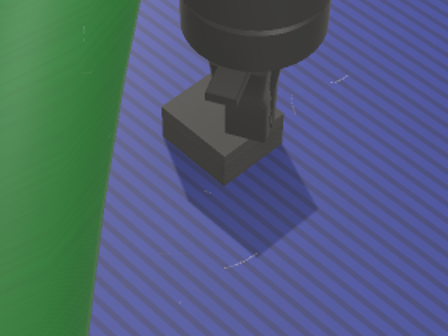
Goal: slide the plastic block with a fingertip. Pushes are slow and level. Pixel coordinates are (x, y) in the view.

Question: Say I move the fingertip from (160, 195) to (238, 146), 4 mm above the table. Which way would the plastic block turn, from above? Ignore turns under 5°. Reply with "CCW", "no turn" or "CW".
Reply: CCW
